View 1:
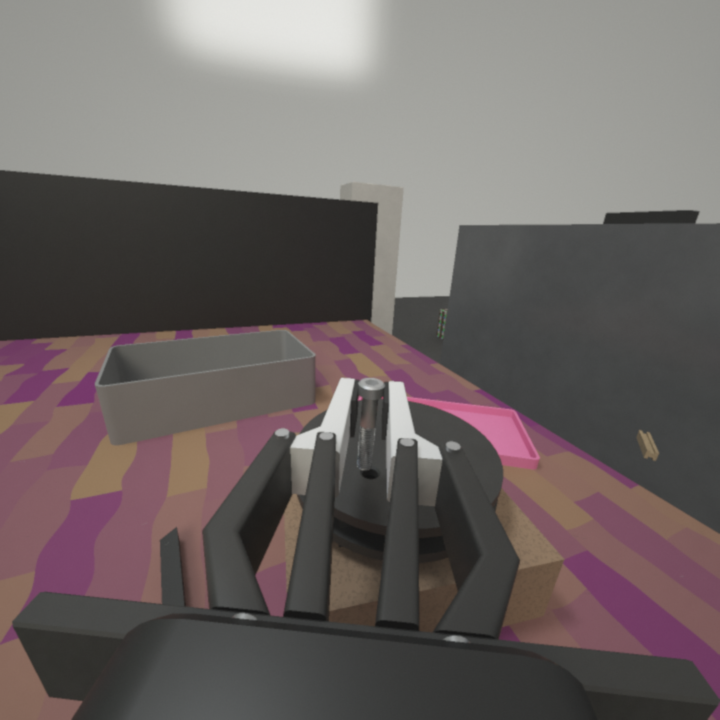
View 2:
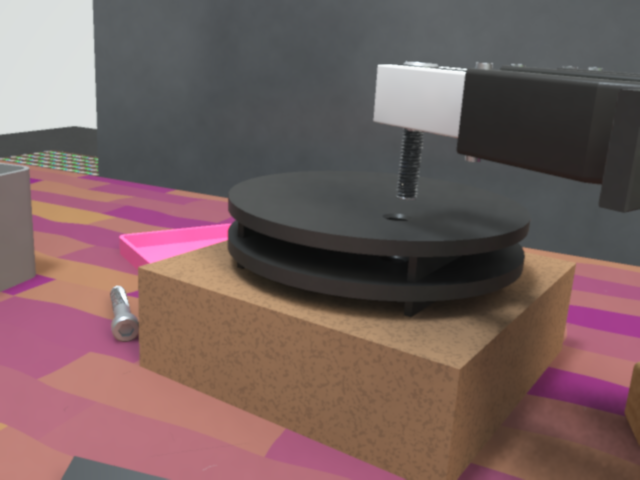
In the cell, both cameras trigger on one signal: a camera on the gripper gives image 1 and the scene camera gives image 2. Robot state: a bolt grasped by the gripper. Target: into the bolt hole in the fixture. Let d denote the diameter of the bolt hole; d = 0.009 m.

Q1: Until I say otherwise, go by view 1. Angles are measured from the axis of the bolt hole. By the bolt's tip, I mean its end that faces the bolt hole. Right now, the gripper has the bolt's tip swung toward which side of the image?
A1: Left

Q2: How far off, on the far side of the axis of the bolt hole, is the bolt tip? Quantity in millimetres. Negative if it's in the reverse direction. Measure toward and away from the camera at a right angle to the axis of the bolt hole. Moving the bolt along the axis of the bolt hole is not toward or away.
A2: -6.9

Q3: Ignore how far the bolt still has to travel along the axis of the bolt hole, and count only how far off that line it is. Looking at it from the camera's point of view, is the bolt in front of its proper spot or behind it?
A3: front

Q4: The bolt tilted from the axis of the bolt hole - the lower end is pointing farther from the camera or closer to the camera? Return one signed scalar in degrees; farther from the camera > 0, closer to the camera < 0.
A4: 0

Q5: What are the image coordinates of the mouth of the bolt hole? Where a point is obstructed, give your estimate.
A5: (370,472)

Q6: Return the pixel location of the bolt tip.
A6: (364,465)

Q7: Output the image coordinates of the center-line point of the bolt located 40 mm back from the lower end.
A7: (370,397)

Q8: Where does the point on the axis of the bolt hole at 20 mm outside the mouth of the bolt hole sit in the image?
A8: (372,441)

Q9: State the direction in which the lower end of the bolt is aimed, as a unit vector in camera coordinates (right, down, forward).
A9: [-0.07, 0.93, 0.36]

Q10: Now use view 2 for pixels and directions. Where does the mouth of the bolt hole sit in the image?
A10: (397,217)

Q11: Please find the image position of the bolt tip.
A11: (406,197)

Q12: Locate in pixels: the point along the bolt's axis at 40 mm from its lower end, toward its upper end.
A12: (418,86)

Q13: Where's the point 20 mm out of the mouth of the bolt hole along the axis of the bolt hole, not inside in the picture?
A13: (401,165)

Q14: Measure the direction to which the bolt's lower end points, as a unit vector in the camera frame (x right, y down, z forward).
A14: [-0.08, 0.96, 0.26]

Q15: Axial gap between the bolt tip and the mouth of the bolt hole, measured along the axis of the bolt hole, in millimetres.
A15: 9.4 mm

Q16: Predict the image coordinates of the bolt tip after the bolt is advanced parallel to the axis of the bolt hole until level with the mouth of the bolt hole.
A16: (403,222)

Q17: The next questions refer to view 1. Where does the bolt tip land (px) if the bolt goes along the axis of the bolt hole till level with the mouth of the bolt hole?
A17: (363,480)

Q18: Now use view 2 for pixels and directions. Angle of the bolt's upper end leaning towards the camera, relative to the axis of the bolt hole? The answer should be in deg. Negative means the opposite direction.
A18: -1
